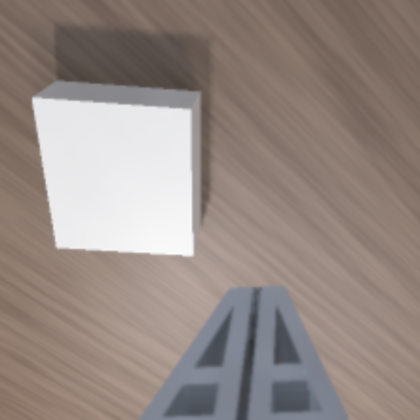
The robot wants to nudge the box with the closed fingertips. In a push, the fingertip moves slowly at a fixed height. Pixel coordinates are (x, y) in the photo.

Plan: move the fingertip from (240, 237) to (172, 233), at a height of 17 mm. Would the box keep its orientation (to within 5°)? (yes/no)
no
